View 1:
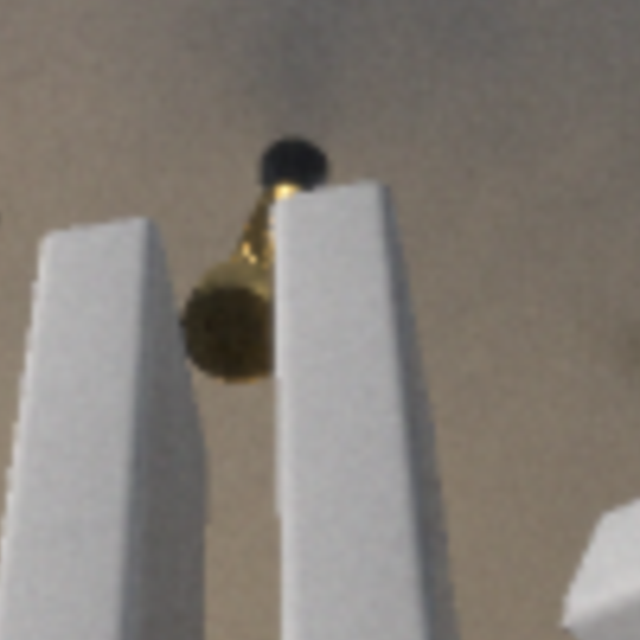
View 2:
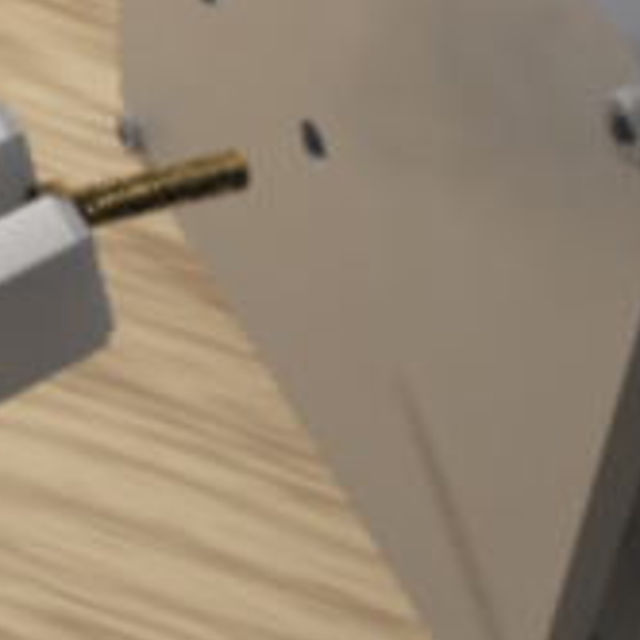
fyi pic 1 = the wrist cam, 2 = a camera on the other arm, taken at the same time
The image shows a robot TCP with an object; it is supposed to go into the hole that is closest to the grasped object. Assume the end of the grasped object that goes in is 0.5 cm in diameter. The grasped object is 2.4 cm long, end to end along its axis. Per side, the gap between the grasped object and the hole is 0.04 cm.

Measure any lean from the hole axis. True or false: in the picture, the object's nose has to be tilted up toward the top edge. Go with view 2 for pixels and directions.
True
